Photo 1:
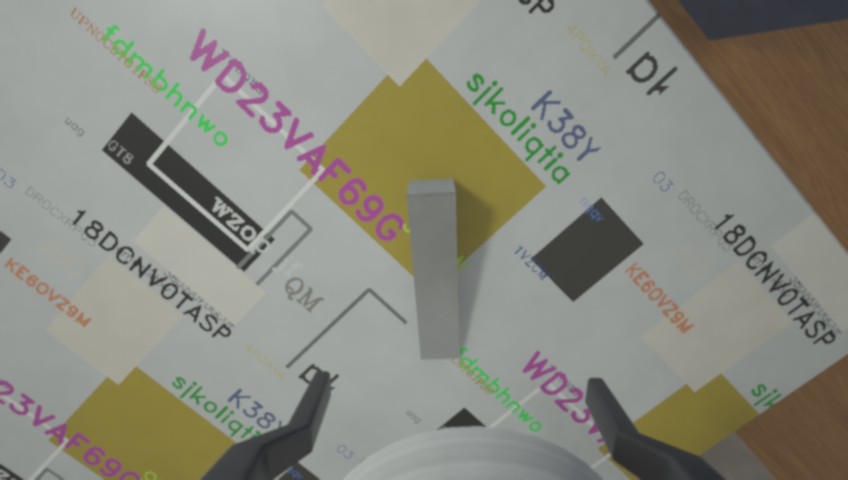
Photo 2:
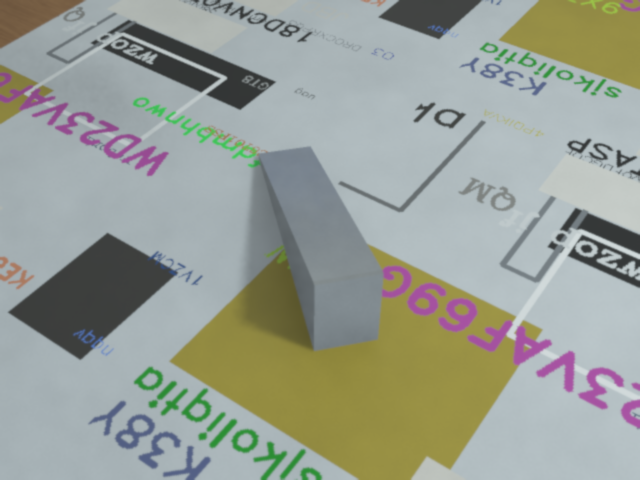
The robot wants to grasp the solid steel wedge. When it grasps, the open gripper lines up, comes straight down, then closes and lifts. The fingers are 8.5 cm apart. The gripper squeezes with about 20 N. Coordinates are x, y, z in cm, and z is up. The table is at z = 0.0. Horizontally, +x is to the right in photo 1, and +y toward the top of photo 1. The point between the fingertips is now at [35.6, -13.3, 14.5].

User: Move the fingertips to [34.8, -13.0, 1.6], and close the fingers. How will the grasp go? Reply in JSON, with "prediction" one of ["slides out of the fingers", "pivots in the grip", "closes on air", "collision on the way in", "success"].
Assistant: {"prediction": "success"}

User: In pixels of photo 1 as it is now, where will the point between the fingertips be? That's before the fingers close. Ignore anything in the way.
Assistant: [434, 253]

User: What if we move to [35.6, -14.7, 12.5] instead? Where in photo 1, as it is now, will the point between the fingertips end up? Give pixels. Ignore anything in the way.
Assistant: [454, 388]

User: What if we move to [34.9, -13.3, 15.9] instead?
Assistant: [439, 415]

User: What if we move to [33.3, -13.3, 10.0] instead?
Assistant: [399, 323]

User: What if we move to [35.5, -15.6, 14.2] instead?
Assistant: [454, 438]

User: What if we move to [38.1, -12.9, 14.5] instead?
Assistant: [536, 379]

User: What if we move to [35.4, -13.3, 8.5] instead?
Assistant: [448, 309]
